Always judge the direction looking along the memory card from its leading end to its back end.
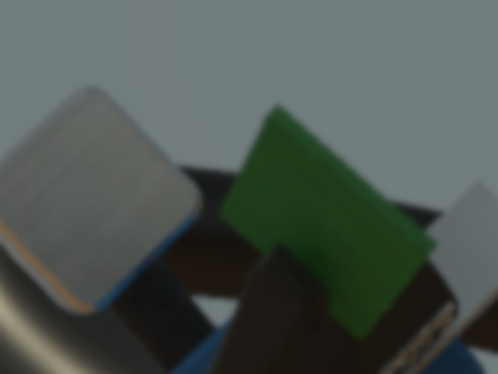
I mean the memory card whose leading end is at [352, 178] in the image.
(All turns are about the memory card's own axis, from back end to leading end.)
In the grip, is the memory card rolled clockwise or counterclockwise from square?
counterclockwise
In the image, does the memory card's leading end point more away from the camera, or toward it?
toward
